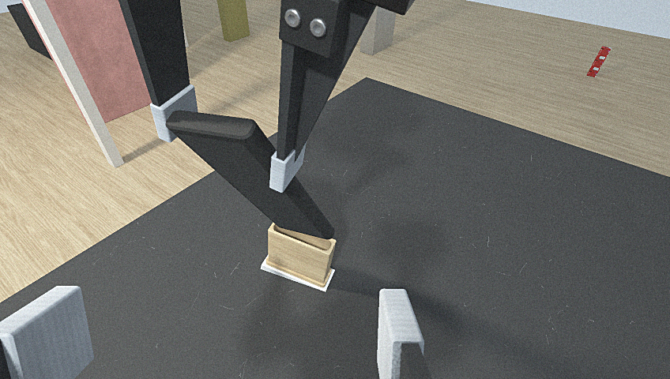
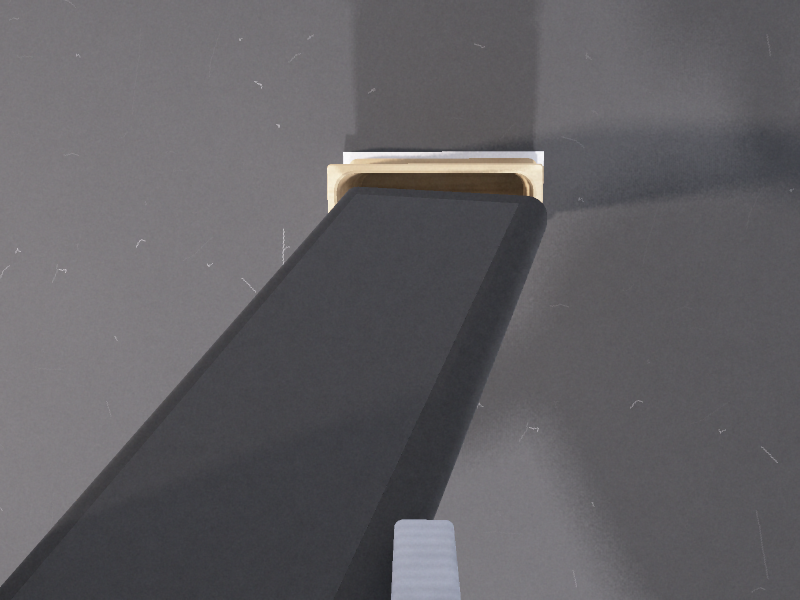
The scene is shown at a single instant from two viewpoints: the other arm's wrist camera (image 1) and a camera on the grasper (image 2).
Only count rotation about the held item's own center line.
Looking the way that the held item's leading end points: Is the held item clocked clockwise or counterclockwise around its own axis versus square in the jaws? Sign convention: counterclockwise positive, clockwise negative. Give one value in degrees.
6.2

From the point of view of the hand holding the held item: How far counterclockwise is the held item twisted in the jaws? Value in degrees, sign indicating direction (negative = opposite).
6.2
